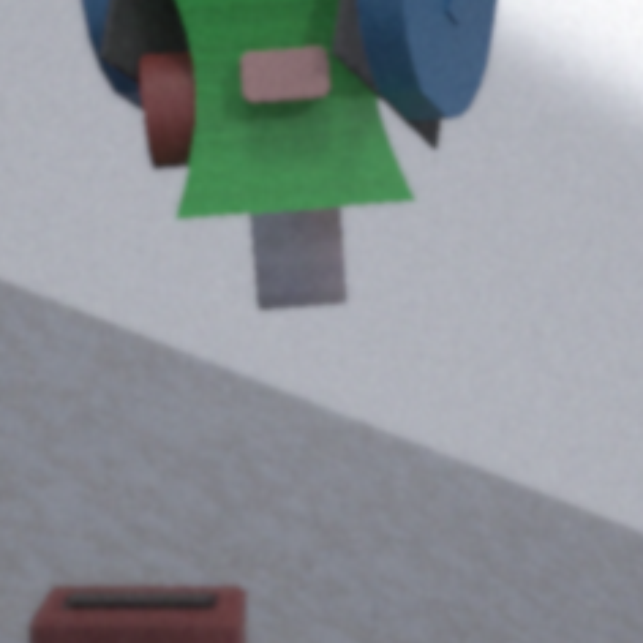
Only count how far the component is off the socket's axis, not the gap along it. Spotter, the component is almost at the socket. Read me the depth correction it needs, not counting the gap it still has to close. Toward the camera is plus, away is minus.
+40.7 mm
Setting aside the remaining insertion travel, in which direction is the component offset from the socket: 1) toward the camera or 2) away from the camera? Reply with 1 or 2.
2
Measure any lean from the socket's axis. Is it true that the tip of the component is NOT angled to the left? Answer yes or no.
yes
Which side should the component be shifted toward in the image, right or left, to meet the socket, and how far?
Left, 12.3 mm
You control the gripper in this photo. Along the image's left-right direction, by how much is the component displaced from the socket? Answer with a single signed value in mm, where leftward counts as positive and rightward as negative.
-12.3 mm
